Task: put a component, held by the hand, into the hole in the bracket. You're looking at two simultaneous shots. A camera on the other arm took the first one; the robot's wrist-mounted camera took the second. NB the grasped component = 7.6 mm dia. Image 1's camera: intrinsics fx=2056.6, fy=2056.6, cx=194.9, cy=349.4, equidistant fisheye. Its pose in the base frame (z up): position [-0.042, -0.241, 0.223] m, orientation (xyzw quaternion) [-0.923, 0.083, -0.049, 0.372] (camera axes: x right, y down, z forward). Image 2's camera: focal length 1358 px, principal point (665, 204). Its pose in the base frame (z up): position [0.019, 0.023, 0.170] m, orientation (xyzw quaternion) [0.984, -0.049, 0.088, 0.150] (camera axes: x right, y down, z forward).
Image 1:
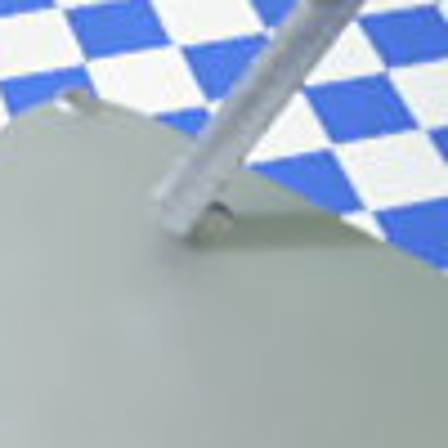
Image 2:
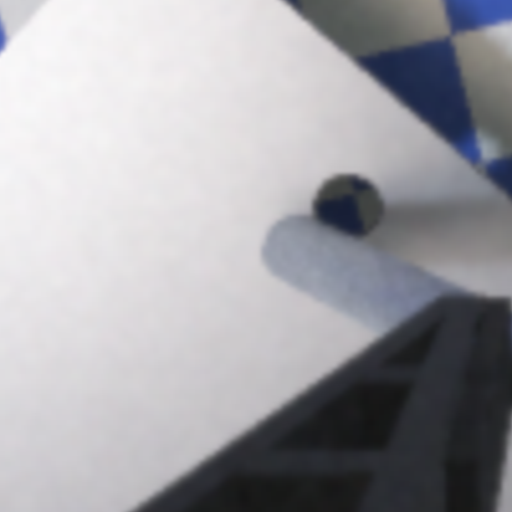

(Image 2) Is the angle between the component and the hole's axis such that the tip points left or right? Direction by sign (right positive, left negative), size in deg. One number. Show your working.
Tip at (294, 247)
20 mm back along its center line: (384, 293)
If it were straight, that would be at (280, 312)
The difference has a component of 100.0 px right
At about 10.41 px/mm, that's 100.0 / 10.41 = 9.6 mm
Its rear end leans asin(9.6 / 20) = 29° that way, so its tip points left
Final answer: -29
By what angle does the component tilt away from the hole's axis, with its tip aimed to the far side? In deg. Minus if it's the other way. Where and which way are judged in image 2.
8
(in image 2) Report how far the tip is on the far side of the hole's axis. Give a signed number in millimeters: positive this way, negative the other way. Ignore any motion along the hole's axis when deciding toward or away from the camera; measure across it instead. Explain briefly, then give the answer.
Image 2: tip at (294, 247), hole at (348, 207)
Image 1: tip at (170, 215), hole at (207, 217)
Let g be the gap along the axis, d the offset away from image 2's camera, and s the offset to the right in image 2
s ≈ -5.1 mm
In image 2 it looks 5.1 mm out along the axis: 0.29 g + 0.96 d + 0.05 s = 5.1
In image 1 it looks 0.1 mm out along the axis: 0.74 g - 0.67 d - 0.05 s = 0.1
Solving: g = 3.8 mm, d = 4.4 mm
Final answer: 4.4
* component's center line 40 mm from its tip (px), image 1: (321, 14)
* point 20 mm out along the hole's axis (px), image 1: (212, 113)
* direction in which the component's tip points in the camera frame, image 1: [-0.52, 0.65, 0.56]
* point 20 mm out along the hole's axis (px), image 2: (342, 264)
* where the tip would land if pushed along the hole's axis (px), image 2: (296, 236)
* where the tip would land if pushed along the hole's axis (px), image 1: (170, 234)
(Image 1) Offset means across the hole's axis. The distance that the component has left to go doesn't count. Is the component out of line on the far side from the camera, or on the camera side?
On the camera side, 4.0 mm.
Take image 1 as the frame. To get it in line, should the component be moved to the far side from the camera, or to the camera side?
To the far side from the camera, 4.0 mm.
